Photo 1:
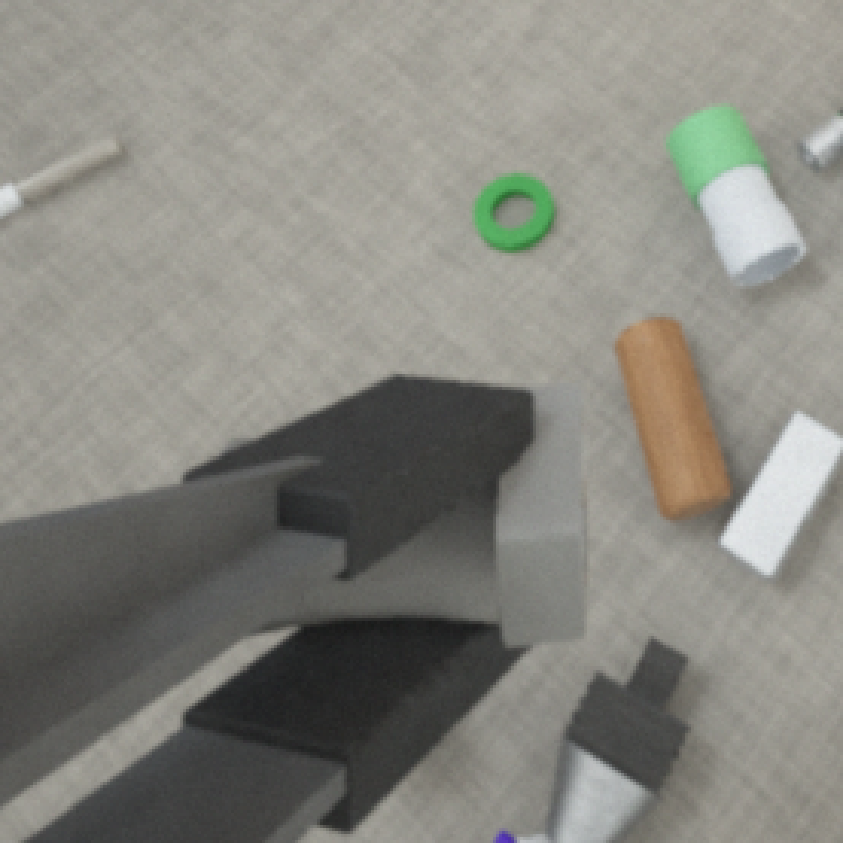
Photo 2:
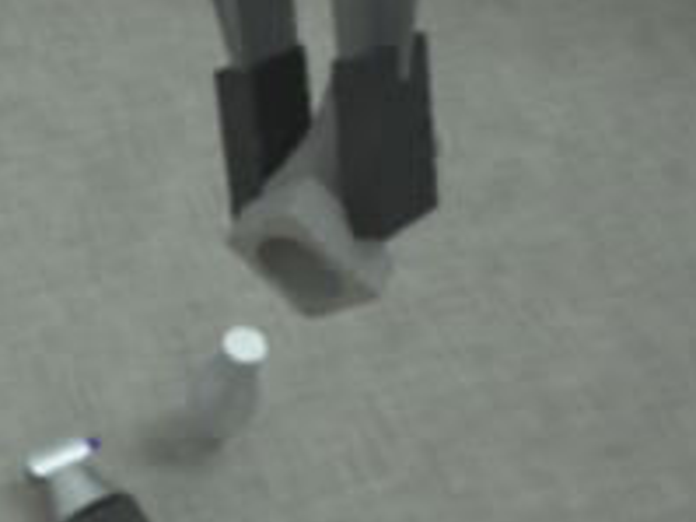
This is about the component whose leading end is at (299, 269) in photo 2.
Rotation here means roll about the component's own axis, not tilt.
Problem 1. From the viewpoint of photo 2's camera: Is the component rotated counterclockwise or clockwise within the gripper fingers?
Counterclockwise
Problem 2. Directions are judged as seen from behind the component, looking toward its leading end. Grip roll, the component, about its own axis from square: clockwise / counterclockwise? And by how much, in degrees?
Clockwise, 24°
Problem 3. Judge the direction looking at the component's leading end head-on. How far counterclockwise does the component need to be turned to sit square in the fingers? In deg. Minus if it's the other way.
-24
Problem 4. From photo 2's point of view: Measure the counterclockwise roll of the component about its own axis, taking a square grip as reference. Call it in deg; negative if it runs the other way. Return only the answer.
24
